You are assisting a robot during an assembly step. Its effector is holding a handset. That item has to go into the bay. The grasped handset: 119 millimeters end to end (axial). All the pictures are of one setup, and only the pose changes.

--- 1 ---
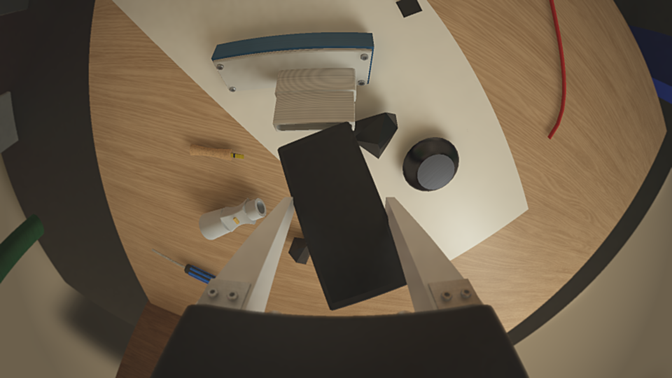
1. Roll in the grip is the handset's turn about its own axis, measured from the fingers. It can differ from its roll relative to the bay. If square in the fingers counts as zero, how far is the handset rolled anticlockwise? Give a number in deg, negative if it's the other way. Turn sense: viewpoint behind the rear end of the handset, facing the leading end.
7
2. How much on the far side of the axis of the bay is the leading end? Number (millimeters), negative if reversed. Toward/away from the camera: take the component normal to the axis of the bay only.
-3
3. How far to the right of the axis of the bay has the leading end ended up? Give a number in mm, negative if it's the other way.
0
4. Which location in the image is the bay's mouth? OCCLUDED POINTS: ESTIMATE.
[313, 126]
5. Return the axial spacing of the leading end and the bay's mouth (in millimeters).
10 mm

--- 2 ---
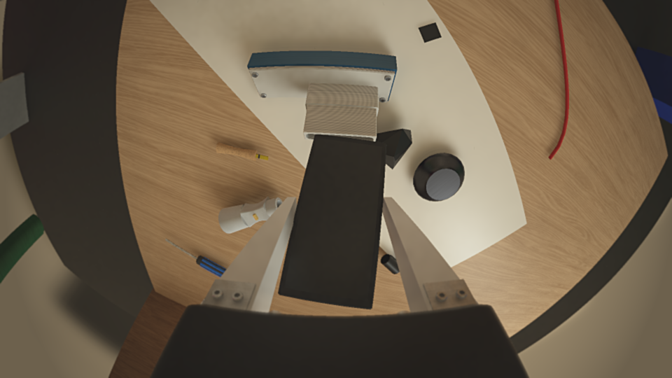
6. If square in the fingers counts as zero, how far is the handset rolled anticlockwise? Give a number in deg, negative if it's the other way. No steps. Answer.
-1
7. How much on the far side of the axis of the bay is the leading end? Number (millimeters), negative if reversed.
-17
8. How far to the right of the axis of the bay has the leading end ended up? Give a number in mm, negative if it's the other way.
9
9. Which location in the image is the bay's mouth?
[339, 137]
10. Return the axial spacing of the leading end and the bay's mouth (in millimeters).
11 mm
